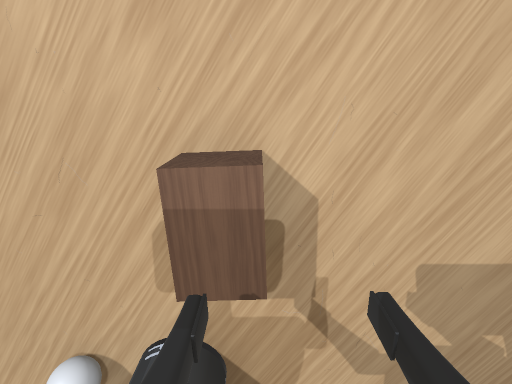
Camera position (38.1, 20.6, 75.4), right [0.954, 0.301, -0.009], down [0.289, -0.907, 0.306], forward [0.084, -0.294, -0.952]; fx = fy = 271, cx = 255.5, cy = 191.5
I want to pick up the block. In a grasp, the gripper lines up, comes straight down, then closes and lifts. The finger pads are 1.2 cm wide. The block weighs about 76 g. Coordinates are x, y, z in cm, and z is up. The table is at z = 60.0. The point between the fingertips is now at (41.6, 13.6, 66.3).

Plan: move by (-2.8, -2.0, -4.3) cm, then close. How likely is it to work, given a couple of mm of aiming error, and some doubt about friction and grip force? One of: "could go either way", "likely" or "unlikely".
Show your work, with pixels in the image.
Open fingertips: (165, 267) and (279, 265)
Their height above the table: 2.0 cm
Way in: clear.
The fingers overlap it by 2.1 cm from their tips.
Width at the pads: 4.5 cm
Once gripped, the pads press on it head-on.
Weight: about 76 g
Center of mass: (221, 221), 2.8 cm horizontally from the middle of where it's gripped
The pads can hold that.
Answer: likely

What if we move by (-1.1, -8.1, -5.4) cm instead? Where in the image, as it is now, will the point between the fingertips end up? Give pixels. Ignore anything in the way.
(225, 337)

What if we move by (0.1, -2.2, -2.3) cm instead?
(270, 307)

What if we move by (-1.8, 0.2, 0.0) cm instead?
(246, 289)

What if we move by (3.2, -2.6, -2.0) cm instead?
(325, 332)
